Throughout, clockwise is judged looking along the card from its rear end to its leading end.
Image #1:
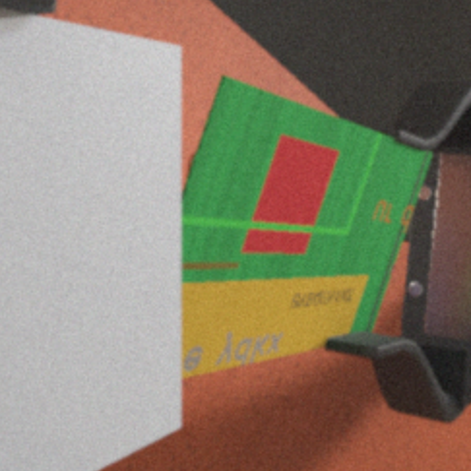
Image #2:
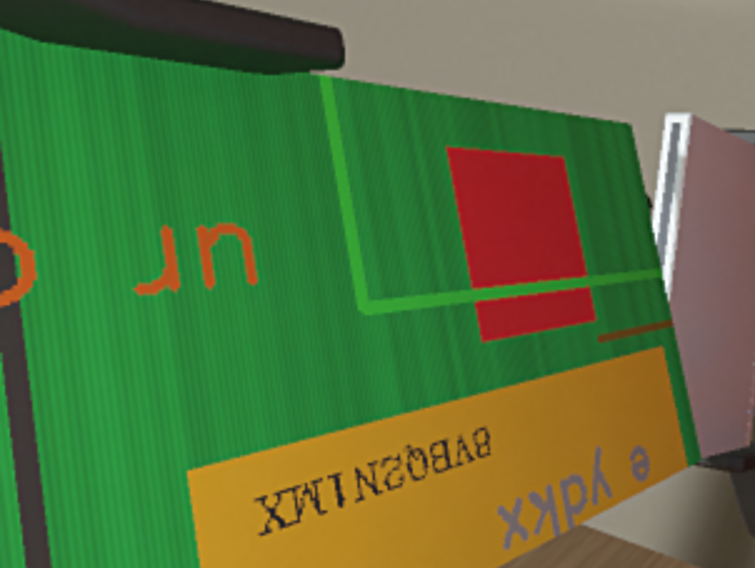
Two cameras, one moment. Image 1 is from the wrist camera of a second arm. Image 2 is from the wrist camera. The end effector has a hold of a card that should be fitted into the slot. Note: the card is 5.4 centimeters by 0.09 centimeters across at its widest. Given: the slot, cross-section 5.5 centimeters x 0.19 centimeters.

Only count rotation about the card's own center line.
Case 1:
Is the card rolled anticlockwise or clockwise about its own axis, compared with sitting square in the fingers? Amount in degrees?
anticlockwise, 15°
